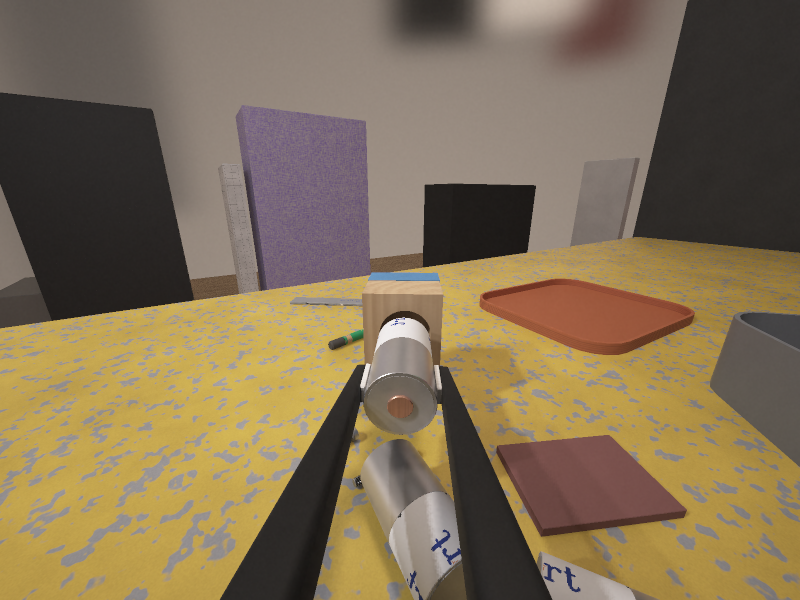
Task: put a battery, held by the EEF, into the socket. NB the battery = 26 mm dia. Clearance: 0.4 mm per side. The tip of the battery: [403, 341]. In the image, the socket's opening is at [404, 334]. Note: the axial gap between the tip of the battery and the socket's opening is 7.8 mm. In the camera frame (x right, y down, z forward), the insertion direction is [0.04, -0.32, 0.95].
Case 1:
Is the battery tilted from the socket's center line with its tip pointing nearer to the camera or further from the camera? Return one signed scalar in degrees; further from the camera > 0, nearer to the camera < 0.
0
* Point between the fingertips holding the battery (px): [402, 371]
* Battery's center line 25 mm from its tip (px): [402, 367]
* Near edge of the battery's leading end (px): [405, 317]
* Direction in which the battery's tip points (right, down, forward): [0.04, -0.32, 0.95]
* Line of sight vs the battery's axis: 26 deg
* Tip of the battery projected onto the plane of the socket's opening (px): [404, 334]
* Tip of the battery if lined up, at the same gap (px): [404, 341]
